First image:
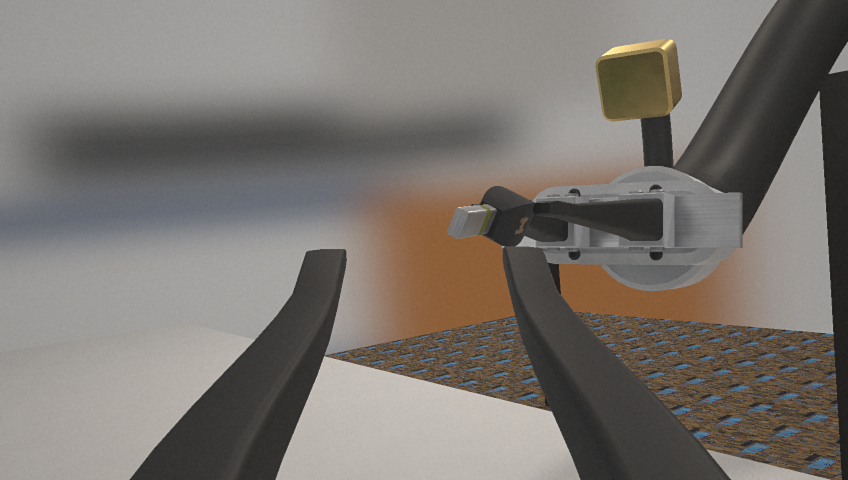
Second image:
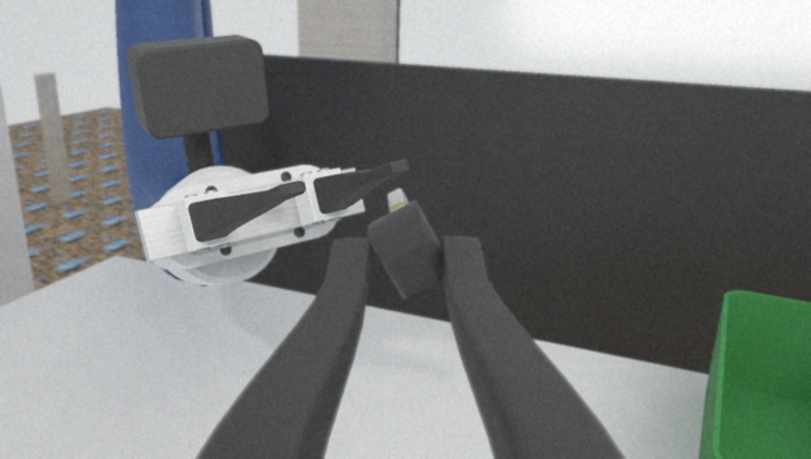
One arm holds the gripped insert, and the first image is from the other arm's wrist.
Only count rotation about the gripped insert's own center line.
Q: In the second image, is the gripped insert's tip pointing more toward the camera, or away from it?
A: away
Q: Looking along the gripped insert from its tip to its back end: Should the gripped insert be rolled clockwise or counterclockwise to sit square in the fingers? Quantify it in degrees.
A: counterclockwise, 27.3°
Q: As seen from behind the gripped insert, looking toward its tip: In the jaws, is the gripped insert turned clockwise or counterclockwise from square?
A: counterclockwise
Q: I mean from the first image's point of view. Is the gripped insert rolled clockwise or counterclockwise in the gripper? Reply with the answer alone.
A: clockwise
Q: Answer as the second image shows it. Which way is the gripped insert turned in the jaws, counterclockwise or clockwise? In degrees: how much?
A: counterclockwise, 27.3°
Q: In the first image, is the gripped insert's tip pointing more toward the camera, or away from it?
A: toward
